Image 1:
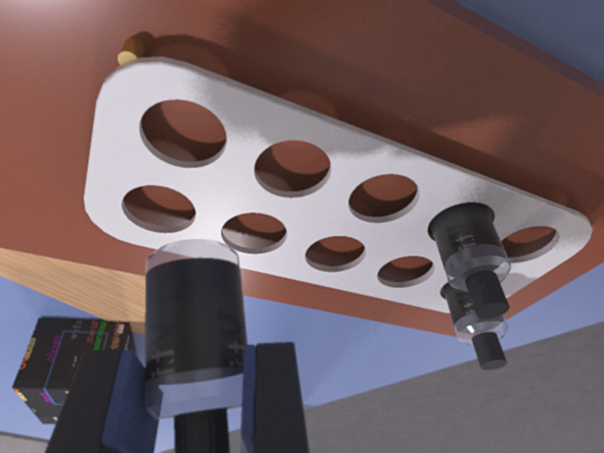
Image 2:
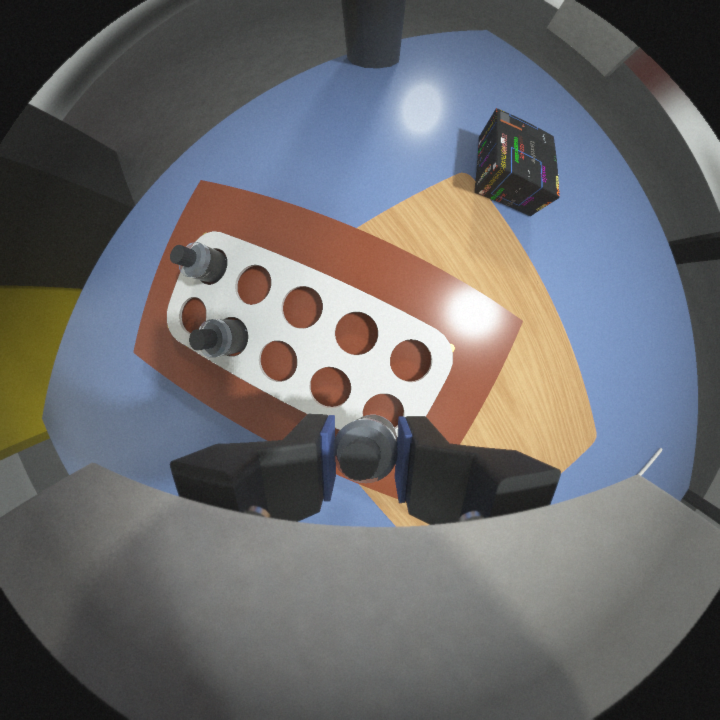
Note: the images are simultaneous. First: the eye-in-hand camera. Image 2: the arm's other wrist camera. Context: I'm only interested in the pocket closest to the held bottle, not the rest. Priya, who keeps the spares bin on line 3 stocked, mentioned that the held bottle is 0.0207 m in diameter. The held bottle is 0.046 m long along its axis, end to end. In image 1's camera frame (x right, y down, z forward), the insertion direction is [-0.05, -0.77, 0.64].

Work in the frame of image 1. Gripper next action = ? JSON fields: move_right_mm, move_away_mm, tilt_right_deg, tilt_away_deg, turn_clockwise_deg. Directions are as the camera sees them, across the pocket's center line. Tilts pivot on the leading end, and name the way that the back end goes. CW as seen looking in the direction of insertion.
{"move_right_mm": -7.2, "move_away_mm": 0.0, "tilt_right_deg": -10, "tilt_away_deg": -13, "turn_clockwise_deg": 0}
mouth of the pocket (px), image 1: (183, 136)
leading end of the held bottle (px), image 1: (193, 253)
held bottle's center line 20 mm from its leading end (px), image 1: (197, 341)
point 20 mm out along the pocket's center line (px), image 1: (173, 185)
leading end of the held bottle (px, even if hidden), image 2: (372, 438)
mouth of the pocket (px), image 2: (383, 413)
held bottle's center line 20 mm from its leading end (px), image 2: (368, 445)
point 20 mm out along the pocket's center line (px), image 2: (385, 426)
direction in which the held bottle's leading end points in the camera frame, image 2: [0.13, 0.14, 0.98]
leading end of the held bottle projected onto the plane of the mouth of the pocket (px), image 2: (371, 409)
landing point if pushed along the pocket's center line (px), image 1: (209, 141)
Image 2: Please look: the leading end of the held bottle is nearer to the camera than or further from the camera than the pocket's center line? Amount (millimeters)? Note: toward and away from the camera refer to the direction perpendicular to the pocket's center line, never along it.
3 mm nearer
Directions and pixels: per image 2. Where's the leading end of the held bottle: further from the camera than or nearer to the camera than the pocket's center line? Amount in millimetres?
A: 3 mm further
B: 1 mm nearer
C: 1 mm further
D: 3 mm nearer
D
